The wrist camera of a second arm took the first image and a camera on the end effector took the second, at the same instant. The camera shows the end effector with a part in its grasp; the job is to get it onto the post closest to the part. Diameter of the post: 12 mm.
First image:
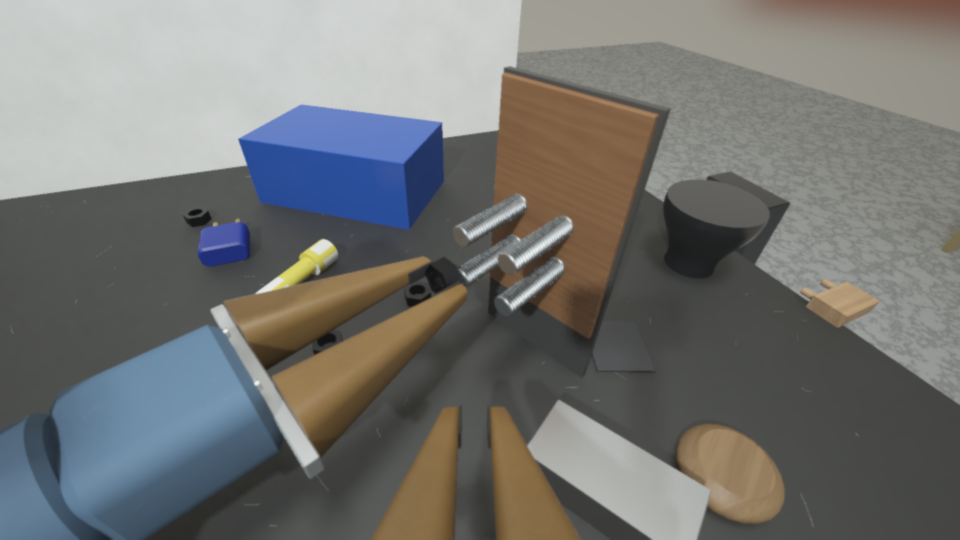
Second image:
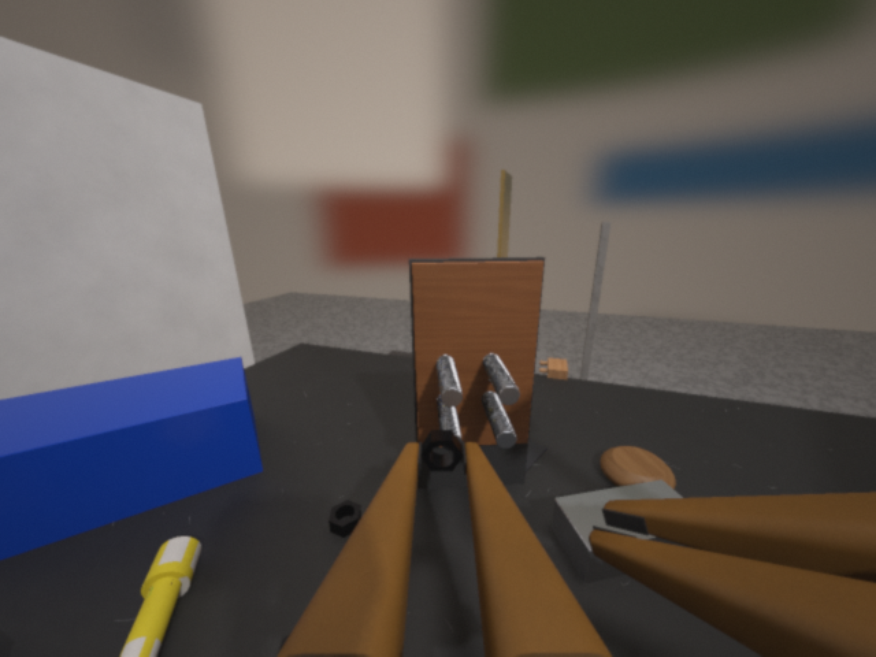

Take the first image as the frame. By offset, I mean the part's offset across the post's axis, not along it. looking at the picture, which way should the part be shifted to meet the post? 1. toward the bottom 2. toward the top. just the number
1
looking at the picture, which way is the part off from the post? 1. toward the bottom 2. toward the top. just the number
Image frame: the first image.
2
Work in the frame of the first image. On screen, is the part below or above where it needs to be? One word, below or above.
above
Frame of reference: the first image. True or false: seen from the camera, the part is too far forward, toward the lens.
False
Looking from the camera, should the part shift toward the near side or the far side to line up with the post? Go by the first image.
Near side
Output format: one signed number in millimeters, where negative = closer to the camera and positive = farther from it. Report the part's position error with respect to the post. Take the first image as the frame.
3.4
